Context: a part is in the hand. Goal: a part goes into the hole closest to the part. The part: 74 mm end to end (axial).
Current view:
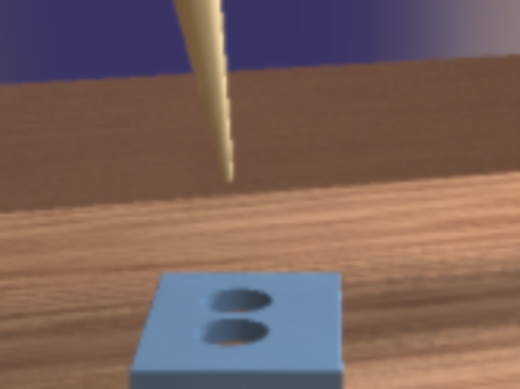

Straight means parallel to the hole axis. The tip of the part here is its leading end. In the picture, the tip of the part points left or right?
right
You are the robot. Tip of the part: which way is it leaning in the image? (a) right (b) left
a
